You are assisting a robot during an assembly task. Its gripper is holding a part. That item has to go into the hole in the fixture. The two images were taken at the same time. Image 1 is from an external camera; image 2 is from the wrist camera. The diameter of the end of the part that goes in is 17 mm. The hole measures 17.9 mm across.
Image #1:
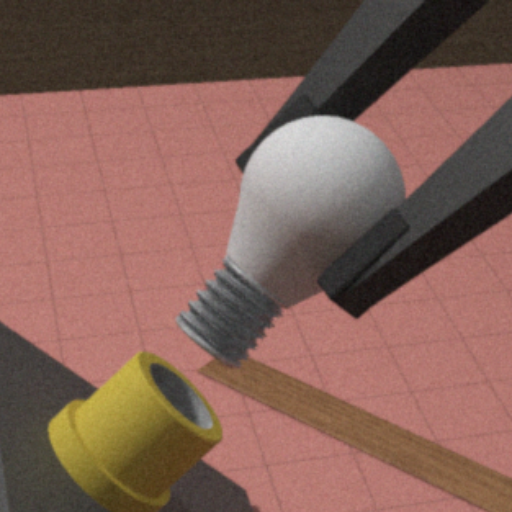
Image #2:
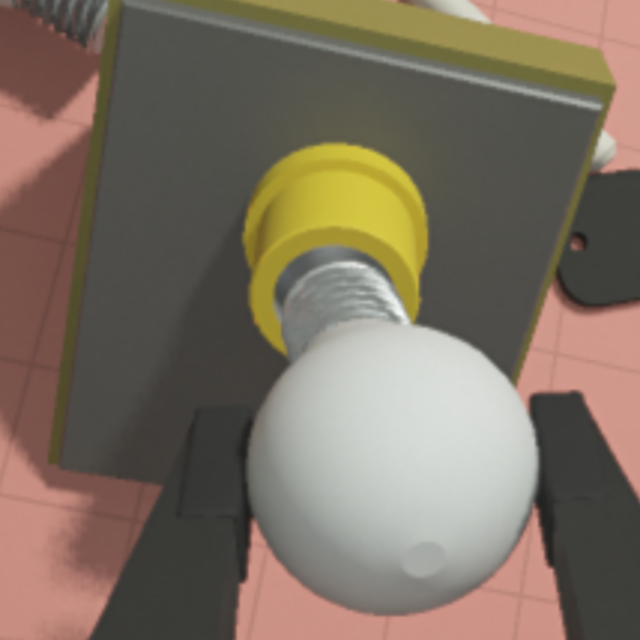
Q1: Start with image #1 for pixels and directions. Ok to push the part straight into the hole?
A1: No. Tilt the part's tail end 8° down in the image and 6° toward the camera, pivoting on its leading end. Shift the part 4 mm down in the image and 3 mm away from the camera. Then push it straight in.

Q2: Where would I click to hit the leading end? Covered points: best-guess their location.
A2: [206, 344]

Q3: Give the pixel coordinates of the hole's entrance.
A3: [181, 395]

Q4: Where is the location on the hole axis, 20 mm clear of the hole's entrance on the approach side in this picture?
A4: [251, 331]

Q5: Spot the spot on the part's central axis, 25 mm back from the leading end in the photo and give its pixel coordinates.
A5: [284, 248]

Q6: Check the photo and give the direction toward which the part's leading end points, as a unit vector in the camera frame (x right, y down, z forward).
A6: [-0.64, 0.77, 0.09]

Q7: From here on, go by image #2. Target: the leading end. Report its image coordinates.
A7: [340, 313]

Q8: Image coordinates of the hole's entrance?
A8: [334, 299]

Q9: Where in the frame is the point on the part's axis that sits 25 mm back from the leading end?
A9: [373, 411]

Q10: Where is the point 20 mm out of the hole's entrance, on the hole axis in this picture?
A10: [333, 374]

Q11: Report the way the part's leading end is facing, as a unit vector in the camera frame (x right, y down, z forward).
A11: [-0.23, -0.48, 0.84]

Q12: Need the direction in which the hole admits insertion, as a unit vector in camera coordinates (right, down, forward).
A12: [-0.06, -0.52, 0.85]

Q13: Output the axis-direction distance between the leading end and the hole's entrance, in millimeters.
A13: 12

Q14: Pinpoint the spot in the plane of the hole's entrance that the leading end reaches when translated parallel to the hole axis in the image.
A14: [340, 270]

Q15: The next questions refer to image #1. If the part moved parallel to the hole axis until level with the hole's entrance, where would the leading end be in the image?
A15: [164, 383]

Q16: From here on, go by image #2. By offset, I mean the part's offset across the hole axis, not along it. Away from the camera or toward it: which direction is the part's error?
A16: Toward the camera.
